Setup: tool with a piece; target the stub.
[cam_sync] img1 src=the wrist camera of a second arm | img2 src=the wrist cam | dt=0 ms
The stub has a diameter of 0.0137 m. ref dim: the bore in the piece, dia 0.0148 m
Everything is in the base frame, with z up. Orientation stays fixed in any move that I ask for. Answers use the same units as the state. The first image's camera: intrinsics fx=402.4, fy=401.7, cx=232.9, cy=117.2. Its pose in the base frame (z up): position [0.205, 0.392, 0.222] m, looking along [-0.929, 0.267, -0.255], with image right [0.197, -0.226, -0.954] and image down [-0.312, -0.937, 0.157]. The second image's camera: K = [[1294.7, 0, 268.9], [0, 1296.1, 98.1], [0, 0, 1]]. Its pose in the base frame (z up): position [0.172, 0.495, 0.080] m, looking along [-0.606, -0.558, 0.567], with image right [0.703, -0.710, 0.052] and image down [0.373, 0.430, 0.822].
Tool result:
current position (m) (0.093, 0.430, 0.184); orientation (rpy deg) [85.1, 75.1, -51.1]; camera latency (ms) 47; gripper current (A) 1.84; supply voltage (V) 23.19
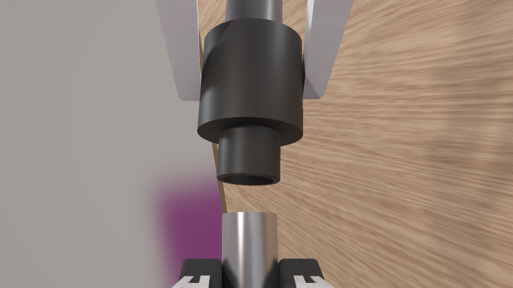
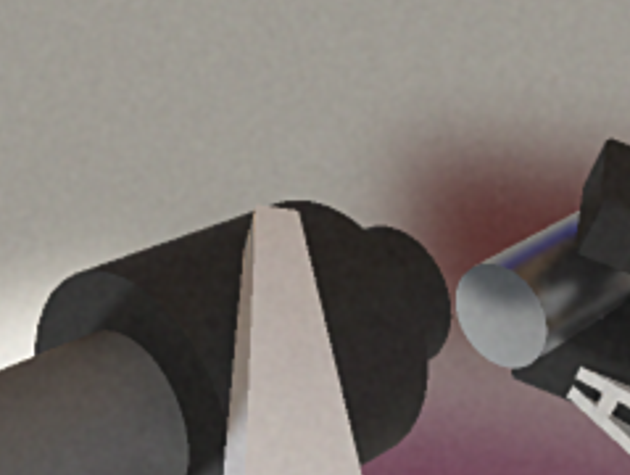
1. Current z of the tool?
0.184 m
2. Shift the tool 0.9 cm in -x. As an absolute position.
(0.084, 0.430, 0.184)
